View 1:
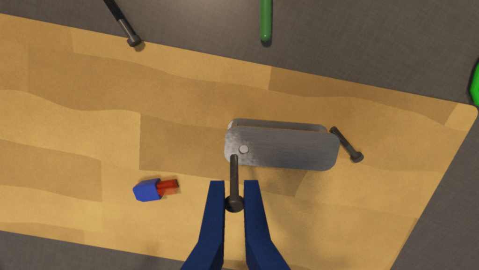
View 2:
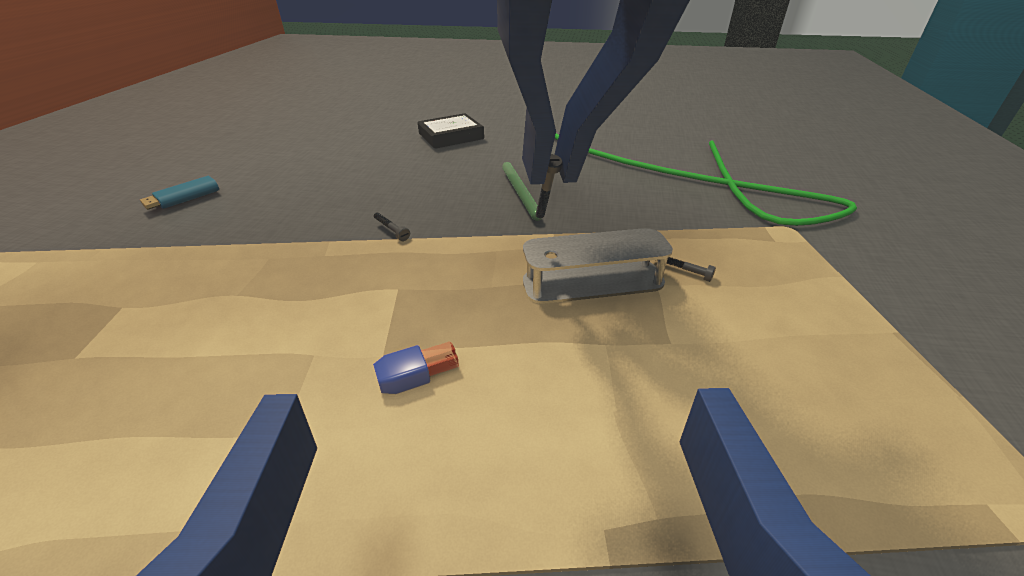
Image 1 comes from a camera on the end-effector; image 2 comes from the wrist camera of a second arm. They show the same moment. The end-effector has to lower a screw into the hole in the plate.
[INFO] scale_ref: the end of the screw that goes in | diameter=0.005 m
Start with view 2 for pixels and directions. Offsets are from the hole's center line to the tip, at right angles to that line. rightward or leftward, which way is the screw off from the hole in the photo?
leftward

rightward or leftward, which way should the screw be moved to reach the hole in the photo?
rightward

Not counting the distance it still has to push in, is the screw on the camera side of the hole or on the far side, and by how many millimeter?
On the far side, 2.8 mm.

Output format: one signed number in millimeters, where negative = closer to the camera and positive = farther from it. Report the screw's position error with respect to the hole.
2.8

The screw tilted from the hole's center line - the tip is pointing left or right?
Left

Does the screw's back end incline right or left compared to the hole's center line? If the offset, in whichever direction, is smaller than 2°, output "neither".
Right

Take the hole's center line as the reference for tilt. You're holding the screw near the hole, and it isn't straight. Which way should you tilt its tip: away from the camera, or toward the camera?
toward

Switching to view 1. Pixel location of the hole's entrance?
[243, 149]

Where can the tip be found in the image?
[234, 156]

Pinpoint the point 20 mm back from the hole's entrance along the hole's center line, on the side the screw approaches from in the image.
[243, 161]

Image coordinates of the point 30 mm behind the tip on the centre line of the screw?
[234, 196]

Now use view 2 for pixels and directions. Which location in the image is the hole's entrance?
[551, 254]

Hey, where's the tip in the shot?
[539, 215]

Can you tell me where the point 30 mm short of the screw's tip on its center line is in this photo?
[550, 171]

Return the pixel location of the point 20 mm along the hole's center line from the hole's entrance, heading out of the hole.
[553, 222]

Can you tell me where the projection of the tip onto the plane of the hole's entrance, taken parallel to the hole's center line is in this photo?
[538, 251]

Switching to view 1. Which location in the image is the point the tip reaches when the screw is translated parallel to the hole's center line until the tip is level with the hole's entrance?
[235, 143]
